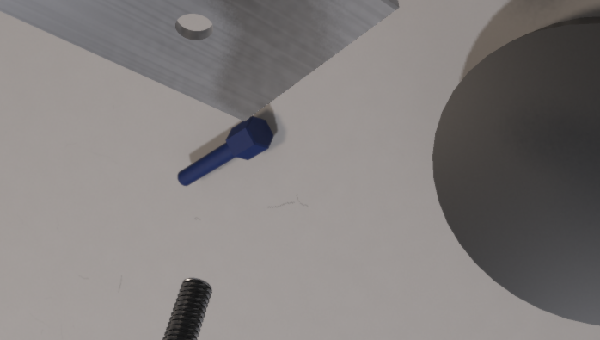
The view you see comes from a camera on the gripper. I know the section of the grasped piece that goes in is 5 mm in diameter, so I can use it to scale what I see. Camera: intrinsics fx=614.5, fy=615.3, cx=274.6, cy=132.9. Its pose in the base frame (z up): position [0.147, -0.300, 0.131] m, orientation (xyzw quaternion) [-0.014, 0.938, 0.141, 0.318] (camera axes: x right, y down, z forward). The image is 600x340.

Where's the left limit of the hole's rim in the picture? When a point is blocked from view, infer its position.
(175, 25)

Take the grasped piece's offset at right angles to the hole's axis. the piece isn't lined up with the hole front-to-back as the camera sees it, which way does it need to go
forward, toward the camera

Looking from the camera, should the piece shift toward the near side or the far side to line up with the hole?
Near side

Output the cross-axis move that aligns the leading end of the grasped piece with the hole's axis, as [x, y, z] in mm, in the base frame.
[-14.0, -23.2, 14.5]

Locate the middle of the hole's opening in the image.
(194, 27)

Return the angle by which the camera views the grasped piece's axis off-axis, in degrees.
63

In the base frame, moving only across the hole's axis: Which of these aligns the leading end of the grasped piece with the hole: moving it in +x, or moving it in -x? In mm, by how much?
14.0 mm -x

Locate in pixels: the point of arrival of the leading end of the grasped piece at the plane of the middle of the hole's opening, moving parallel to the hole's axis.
(207, 146)

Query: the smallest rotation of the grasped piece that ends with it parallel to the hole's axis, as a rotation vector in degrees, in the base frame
[-13, -8, 0]

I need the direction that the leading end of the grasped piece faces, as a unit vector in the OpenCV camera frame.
[0.20, -0.71, 0.68]

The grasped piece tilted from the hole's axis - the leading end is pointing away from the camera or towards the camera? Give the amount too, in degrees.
8 deg away

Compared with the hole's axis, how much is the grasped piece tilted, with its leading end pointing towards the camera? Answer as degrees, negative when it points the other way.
-8

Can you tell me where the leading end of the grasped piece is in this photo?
(197, 285)
